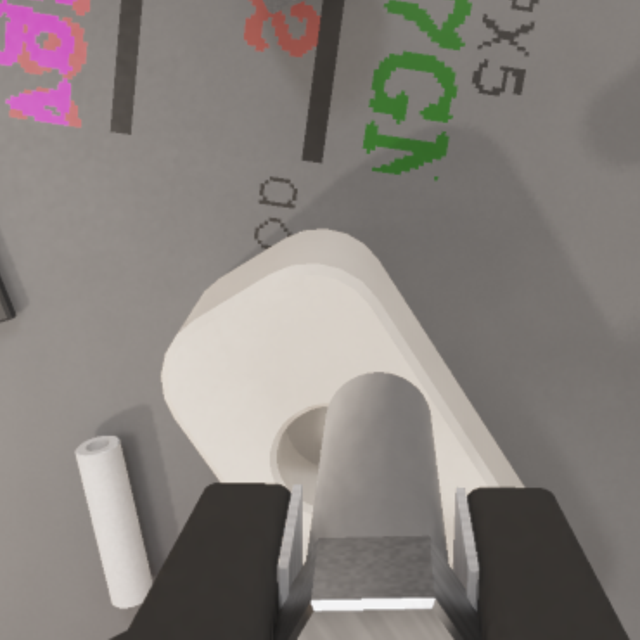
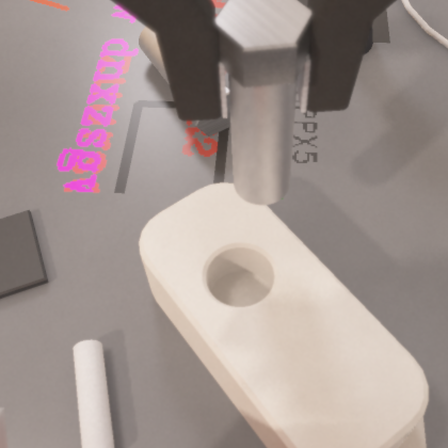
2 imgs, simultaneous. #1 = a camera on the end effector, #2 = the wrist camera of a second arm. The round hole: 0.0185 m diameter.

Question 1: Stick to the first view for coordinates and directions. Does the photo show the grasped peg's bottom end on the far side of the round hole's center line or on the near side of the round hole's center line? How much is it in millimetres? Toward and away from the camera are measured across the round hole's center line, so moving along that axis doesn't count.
Near side, 16.4 mm

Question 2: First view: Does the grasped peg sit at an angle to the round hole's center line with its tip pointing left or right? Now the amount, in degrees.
0°

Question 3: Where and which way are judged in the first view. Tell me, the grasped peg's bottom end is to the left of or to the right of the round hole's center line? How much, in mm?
Right, 6.3 mm
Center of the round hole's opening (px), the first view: (333, 461)
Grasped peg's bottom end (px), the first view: (378, 421)
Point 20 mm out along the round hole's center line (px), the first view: (325, 531)
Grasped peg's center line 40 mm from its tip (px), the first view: (377, 613)
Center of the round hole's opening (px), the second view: (240, 274)
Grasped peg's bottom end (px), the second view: (261, 182)
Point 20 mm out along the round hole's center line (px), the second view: (238, 233)
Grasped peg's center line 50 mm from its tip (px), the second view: (263, 17)
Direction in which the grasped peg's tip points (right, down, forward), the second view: [0.02, 0.55, 0.83]
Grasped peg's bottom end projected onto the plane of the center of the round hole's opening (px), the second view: (261, 223)
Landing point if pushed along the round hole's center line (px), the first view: (379, 368)
